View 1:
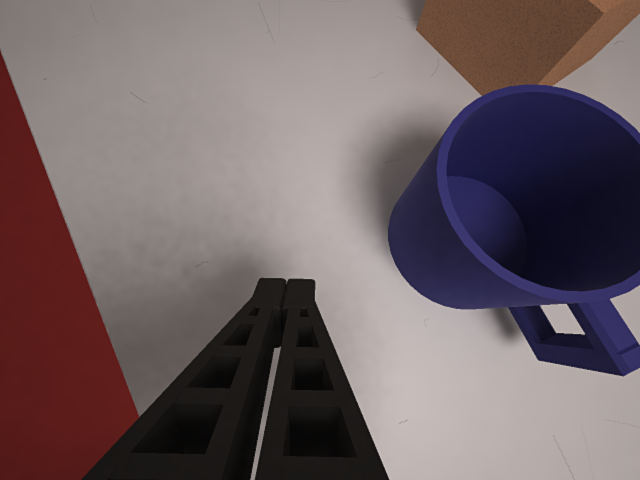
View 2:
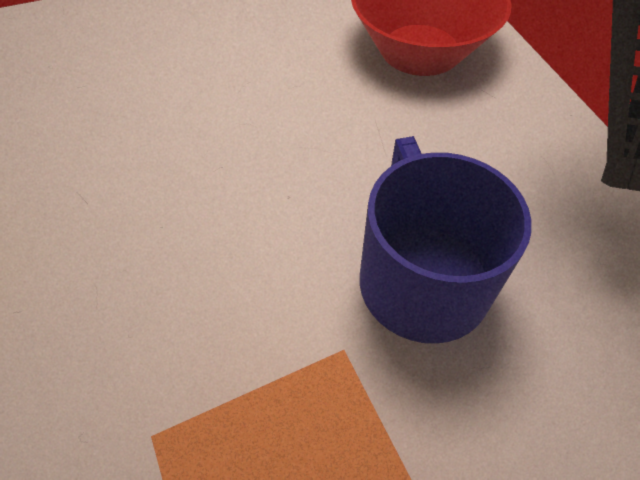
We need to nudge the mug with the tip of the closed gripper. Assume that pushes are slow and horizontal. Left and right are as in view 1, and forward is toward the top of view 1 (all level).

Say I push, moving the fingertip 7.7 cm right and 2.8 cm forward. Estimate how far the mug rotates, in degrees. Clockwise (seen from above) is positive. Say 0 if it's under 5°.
0

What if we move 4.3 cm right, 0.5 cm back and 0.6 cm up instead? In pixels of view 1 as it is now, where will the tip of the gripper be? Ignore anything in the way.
(420, 311)

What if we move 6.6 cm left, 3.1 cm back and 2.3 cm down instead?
(119, 382)

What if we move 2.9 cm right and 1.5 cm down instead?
(364, 299)

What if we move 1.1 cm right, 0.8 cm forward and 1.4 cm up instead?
(318, 268)
